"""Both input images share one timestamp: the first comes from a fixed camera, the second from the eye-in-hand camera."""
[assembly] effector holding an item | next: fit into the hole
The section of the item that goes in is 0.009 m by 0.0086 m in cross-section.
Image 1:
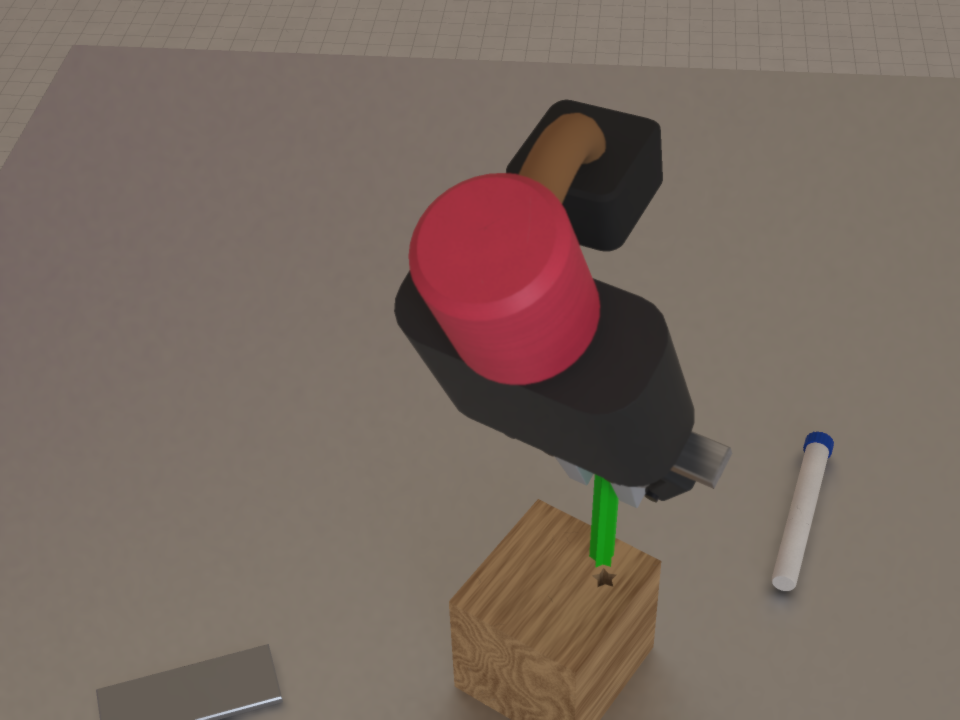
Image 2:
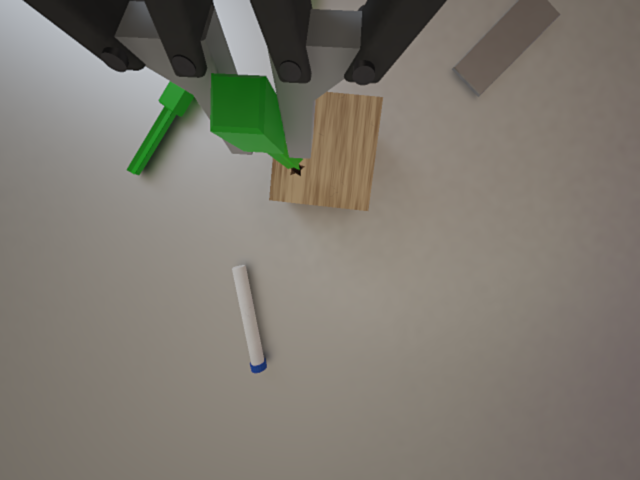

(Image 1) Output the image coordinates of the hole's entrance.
(604, 578)
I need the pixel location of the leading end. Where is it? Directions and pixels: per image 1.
(601, 559)
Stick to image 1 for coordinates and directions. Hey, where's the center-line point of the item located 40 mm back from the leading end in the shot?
(607, 487)
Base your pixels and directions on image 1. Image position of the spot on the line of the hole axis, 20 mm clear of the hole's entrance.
(606, 543)
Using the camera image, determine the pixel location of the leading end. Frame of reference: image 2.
(294, 161)
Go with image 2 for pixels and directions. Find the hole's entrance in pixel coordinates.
(296, 168)
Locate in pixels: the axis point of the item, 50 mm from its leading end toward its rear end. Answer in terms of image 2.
(268, 135)
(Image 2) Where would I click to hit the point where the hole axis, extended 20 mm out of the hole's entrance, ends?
(290, 162)
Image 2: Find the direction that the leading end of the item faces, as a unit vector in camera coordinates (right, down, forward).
[0.07, -0.12, 0.99]
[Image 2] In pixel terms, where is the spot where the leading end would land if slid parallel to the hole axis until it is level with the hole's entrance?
(297, 165)
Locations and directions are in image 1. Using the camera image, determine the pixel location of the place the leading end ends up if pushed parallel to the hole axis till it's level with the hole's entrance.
(600, 580)
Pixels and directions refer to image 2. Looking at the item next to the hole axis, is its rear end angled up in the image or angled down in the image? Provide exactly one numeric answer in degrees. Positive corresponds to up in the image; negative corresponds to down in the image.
0
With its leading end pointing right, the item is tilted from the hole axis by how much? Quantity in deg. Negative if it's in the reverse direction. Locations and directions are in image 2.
+1
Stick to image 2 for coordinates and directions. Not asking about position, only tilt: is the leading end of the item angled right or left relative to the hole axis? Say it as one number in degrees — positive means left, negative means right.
-1
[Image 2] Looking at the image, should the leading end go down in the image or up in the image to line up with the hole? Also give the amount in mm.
Down, 2 mm
